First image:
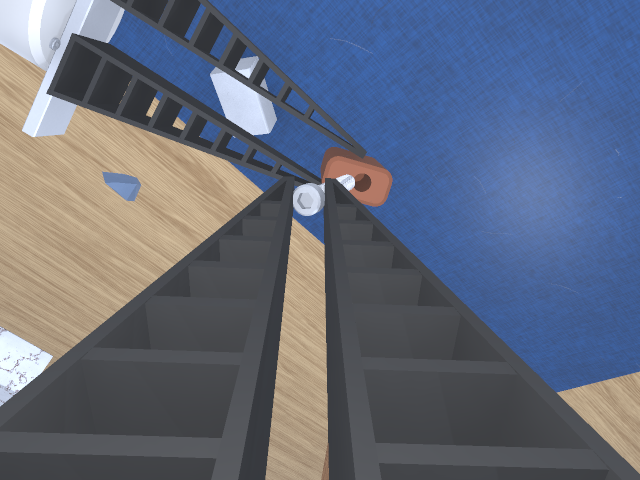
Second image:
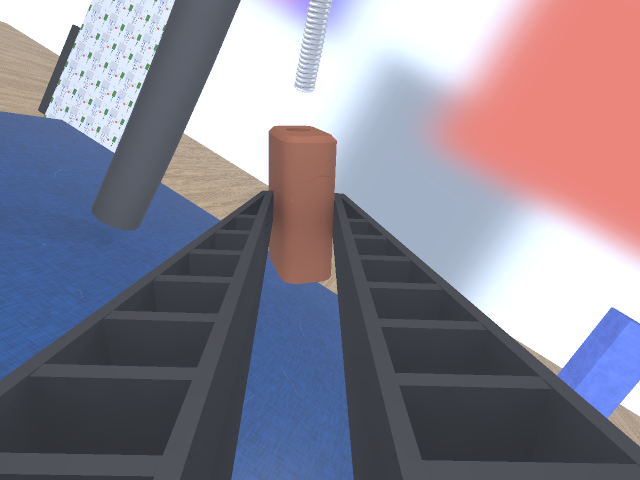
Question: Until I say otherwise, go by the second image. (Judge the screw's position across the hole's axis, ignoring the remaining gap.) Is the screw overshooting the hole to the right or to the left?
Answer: right
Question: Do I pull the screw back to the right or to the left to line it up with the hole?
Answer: left
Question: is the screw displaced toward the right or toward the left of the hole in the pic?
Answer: toward the right
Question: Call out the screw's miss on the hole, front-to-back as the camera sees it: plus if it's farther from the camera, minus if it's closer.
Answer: -6.7 mm
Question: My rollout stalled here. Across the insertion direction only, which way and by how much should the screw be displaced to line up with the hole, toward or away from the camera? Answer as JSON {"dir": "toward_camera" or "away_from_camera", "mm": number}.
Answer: {"dir": "away_from_camera", "mm": 6.7}
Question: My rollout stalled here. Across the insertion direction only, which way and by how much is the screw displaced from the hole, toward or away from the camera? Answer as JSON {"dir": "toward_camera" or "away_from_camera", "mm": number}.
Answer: {"dir": "toward_camera", "mm": 6.7}
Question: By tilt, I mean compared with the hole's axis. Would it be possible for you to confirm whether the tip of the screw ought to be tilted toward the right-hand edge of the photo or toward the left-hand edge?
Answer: It ought to be tilted toward the right-hand edge.
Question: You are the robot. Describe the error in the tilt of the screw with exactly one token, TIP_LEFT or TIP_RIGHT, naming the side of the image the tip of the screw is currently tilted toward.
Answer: TIP_LEFT
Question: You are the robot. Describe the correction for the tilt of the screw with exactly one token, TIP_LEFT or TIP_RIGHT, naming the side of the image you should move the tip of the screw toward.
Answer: TIP_RIGHT
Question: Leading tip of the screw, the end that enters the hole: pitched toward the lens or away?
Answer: Away
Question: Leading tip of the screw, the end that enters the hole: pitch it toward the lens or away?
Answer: Toward the lens
